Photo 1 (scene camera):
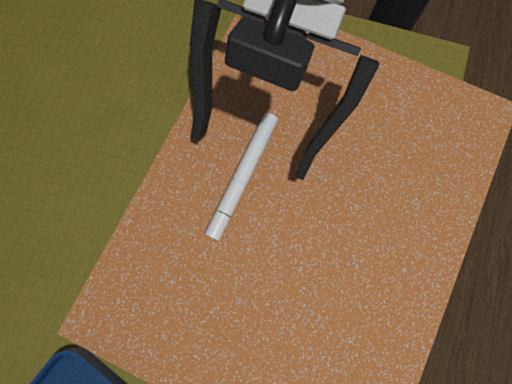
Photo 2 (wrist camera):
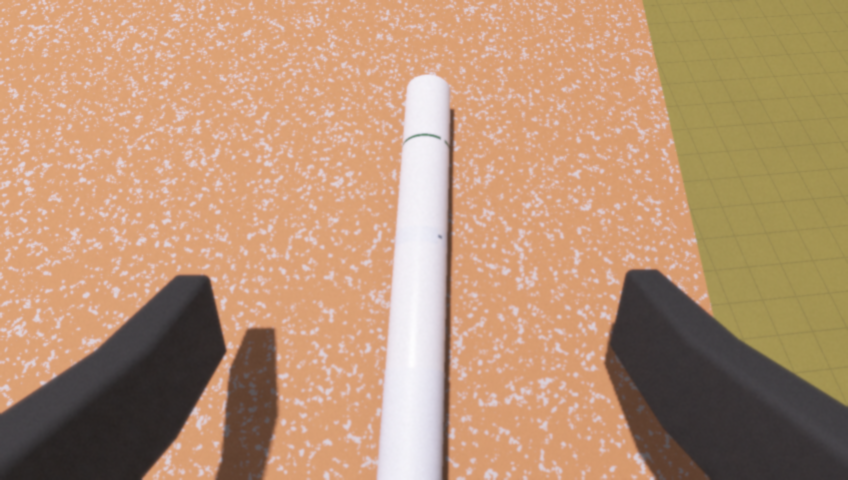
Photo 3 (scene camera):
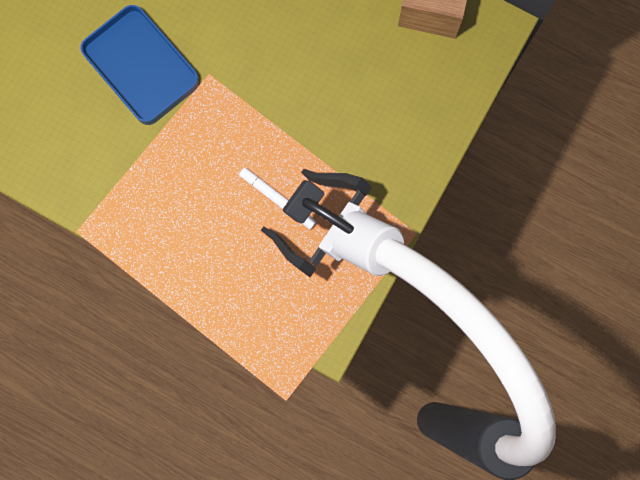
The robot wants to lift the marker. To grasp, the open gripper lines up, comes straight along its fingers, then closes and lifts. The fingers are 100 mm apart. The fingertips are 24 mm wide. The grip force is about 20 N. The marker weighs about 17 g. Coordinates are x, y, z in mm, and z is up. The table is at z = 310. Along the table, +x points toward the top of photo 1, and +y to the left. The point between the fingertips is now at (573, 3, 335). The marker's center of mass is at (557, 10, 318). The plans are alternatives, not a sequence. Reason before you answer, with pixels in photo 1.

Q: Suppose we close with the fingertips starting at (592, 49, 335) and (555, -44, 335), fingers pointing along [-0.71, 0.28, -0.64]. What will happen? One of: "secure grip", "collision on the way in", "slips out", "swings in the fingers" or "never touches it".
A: Open fingertips: (202, 136) and (296, 172)
Their height above the table: 25 mm
Way in: clear.
The fingers overlap it by 1 mm from their tips.
They meet a corner or a slope.
That's too steep for friction to hold.
Answer: slips out

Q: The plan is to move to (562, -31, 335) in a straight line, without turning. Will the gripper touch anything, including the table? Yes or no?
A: Path of the gripper's tip: (249, 154) to (283, 165)
Height above the table: 25 mm to 25 mm
Nothing is in the way.
Answer: No

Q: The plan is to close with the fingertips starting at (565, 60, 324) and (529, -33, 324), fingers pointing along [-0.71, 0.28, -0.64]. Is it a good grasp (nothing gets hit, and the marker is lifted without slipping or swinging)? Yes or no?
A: Open fingertips: (192, 165) and (285, 200)
Their height above the table: 14 mm
Way in: clear.
The fingers overlap it by 17 mm from their tips.
Width at the pads: 15 mm
Once gripped, the pads press on it about 5° from head-on.
Weight: about 17 g
Center of mass: (242, 175)
The pads can hold that.
Answer: Yes

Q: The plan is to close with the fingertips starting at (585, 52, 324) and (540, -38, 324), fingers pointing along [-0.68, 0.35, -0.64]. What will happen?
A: Open fingertips: (201, 146) and (289, 189)
Their height above the table: 14 mm
Way in: clear.
The fingers overlap it by 17 mm from their tips.
Width at the pads: 15 mm
Once gripped, the pads press on it head-on.
Weight: about 17 g
Center of mass: (242, 175)
The pads can hold that.
Answer: It's held firmly, and lifts cleanly.

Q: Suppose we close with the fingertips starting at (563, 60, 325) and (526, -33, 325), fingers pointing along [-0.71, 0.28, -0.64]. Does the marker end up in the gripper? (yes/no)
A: Open fingertips: (192, 167) and (285, 203)
Their height above the table: 15 mm
Way in: clear.
The fingers overlap it by 16 mm from their tips.
Width at the pads: 15 mm
Once gripped, the pads press on it about 5° from head-on.
Weight: about 17 g
Center of mass: (242, 175)
The pads can hold that.
Answer: yes
